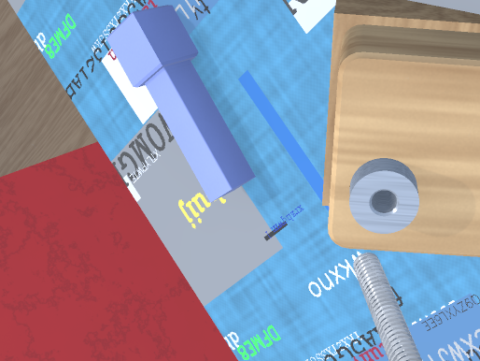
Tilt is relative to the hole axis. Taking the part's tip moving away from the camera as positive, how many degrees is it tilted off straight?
-8°
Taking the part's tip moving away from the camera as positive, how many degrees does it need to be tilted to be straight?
8°
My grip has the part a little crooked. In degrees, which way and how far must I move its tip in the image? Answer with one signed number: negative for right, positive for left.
-15°
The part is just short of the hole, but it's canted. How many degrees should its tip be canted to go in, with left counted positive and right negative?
-15°
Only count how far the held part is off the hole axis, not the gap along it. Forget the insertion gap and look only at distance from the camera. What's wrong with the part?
Too far from the camera.
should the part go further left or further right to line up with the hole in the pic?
further right
